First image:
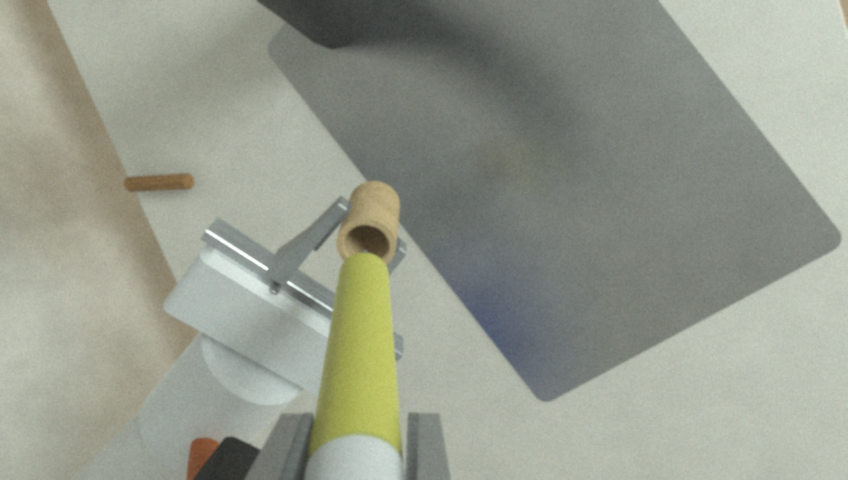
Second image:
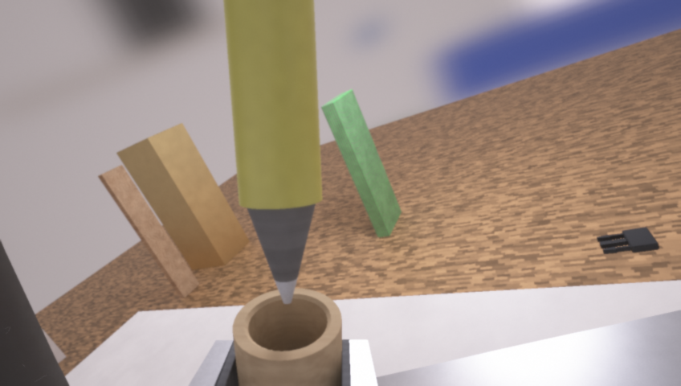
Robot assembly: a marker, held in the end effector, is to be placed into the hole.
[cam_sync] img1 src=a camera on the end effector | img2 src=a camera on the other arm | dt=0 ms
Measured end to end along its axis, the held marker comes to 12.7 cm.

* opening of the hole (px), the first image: (366, 245)
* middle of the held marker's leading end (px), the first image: (364, 252)
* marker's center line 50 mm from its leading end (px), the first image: (362, 308)
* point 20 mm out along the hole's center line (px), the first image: (360, 271)
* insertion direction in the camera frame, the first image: [-0.01, -0.49, 0.87]
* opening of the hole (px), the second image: (288, 319)
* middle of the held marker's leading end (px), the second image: (287, 302)
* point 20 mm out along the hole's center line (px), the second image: (283, 244)
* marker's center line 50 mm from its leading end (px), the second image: (274, 80)
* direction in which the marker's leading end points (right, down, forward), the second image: [0.03, 0.99, 0.16]
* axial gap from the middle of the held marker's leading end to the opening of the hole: 0.0051 m
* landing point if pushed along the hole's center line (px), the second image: (288, 320)
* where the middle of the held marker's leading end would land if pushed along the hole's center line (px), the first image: (366, 246)
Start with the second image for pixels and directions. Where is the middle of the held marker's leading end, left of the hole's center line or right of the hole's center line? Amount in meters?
right, 0.0001 m
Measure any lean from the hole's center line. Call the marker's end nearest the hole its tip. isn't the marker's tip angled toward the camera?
yes
